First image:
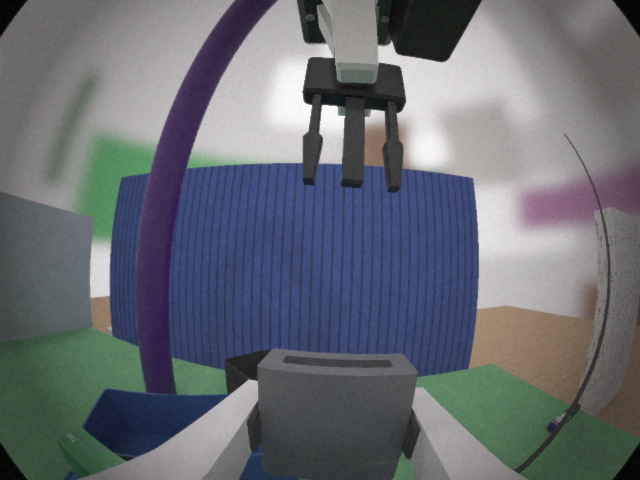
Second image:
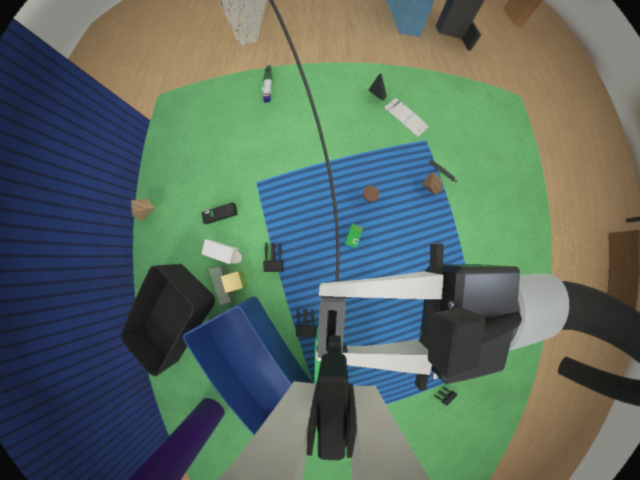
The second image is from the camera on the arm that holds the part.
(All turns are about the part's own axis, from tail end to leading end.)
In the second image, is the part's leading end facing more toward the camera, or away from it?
away
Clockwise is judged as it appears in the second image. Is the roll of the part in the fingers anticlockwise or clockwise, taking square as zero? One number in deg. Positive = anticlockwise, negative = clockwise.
+3.2
